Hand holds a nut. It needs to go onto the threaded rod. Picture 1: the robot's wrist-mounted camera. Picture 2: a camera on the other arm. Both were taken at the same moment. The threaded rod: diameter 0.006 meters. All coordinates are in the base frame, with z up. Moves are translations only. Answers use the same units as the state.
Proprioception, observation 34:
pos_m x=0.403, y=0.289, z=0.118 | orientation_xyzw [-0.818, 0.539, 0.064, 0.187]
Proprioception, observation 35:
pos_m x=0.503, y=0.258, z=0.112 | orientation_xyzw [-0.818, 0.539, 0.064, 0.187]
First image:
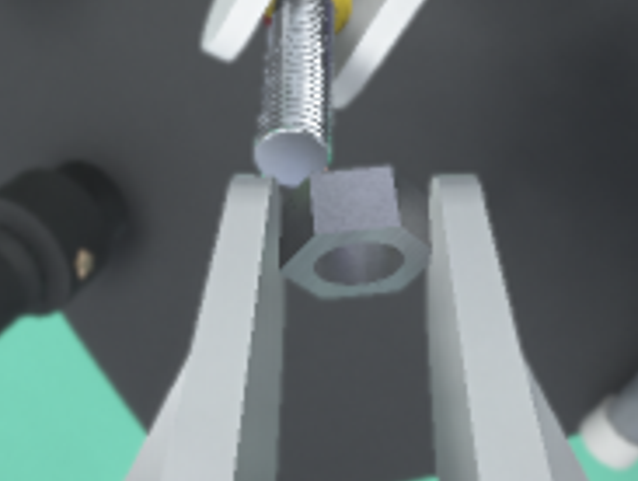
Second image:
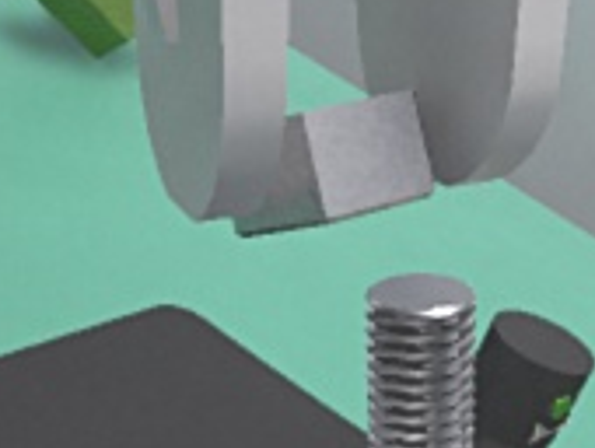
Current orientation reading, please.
[-0.818, 0.539, 0.064, 0.187]
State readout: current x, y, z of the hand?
x=0.503, y=0.258, z=0.112
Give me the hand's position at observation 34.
x=0.403, y=0.289, z=0.118
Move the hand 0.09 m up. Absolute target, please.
x=0.503, y=0.258, z=0.202
